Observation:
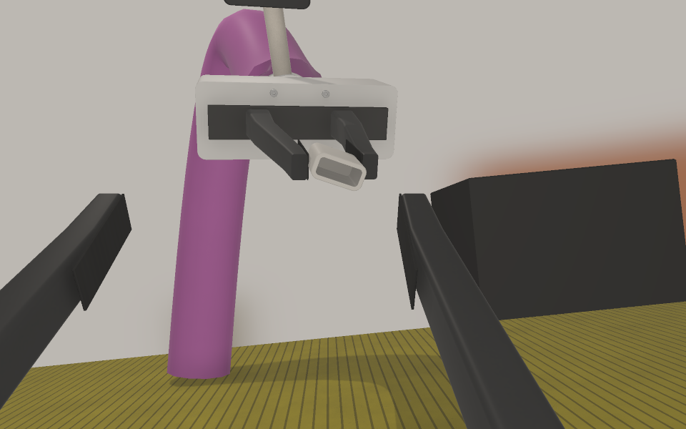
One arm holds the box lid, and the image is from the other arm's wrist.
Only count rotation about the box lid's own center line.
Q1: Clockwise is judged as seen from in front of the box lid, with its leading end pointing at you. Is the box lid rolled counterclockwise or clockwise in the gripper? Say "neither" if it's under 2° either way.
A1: clockwise

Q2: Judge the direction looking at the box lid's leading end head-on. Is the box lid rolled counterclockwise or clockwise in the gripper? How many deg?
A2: clockwise, 19°

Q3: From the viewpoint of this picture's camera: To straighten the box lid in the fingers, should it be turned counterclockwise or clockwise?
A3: counterclockwise
